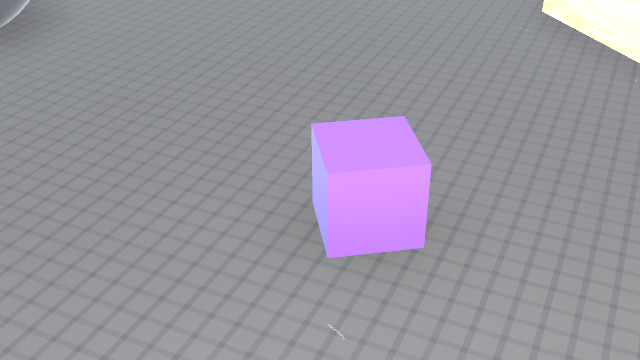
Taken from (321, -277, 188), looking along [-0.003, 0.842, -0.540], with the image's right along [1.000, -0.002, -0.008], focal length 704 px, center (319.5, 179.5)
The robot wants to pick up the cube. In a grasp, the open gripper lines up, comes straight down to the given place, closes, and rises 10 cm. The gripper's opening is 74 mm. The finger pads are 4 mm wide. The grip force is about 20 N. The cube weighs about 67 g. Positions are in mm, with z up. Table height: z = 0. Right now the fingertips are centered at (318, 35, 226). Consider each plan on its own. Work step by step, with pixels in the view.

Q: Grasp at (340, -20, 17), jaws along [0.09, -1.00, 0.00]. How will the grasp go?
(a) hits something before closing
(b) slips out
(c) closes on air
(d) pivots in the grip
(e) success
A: Open fingertips: (354, 150) and (379, 244)
Their height above the table: 17 mm
Way in: clear.
The fingers overlap it by 25 mm from their tips.
Width at the pads: 41 mm
Once gripped, the pads press on it head-on.
Weight: about 67 g
Center of mass: (367, 185), 1 mm horizontally from the middle of where it's gripped
The pads can hold that.
Answer: e

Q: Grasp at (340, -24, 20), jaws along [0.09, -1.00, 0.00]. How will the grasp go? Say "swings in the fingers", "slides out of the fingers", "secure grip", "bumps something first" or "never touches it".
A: Open fingertips: (355, 148) and (380, 244)
Their height above the table: 20 mm
Way in: clear.
The fingers overlap it by 22 mm from their tips.
Width at the pads: 41 mm
Once gripped, the pads press on it head-on.
Weight: about 67 g
Center of mass: (367, 185), 2 mm horizontally from the middle of where it's gripped
The pads can hold that.
Answer: secure grip

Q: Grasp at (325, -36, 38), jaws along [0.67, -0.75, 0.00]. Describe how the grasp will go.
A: Open fingertips: (273, 138) and (399, 210)
Their height above the table: 38 mm
Way in: clear.
The fingers overlap it by 4 mm from their tips.
They meet a corner or a slope.
That's too steep for friction to hold.
Answer: It slips out as the fingers close.

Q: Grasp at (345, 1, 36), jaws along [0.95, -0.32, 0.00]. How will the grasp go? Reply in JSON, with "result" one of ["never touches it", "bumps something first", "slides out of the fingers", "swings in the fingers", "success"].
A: Open fingertips: (297, 119) and (457, 143)
Their height above the table: 36 mm
Way in: clear.
The fingers overlap it by 6 mm from their tips.
They meet a corner or a slope.
That's too steep for friction to hold.
Answer: {"result": "slides out of the fingers"}
